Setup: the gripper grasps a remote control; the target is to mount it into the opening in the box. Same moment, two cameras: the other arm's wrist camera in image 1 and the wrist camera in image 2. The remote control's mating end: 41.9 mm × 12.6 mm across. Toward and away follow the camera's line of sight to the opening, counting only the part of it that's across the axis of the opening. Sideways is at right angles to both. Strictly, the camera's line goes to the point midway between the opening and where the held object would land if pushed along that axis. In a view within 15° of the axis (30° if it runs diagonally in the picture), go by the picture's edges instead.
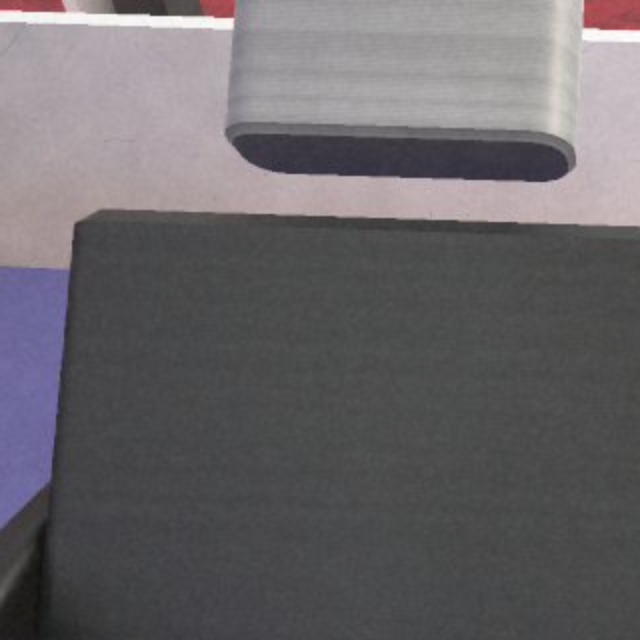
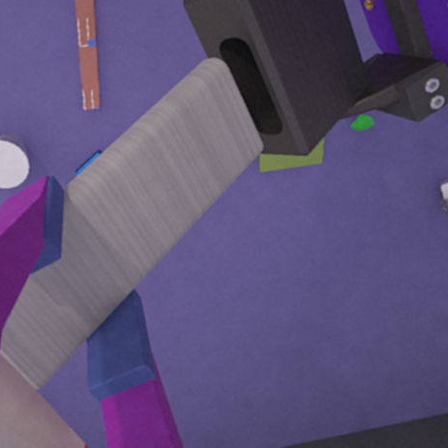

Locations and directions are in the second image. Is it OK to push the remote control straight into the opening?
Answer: Yes. It's lined up and straight, so slide it straight in.
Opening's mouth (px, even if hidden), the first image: (397, 247)
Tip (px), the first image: (403, 158)
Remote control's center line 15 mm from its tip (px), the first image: (410, 40)
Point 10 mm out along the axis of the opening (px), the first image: (402, 167)
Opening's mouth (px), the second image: (251, 89)
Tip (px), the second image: (233, 106)
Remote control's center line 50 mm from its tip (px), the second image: (145, 194)
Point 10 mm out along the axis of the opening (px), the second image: (235, 104)
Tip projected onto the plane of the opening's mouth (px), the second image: (251, 89)
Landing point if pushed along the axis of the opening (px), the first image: (397, 247)
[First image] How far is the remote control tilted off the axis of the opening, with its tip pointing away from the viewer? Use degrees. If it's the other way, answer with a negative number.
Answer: 0
